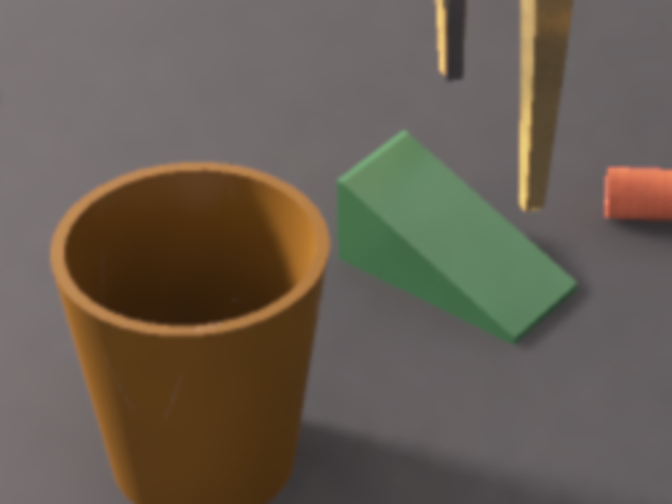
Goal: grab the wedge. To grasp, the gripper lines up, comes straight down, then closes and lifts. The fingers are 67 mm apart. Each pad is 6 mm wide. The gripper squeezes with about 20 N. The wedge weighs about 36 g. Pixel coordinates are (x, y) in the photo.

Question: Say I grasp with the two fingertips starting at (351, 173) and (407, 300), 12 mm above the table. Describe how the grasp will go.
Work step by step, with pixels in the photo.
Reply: Way in: clear.
The fingers overlap it by 19 mm from their tips.
They meet a corner or a slope.
That's too steep for friction to hold.
Answer: It slips out as the fingers close.
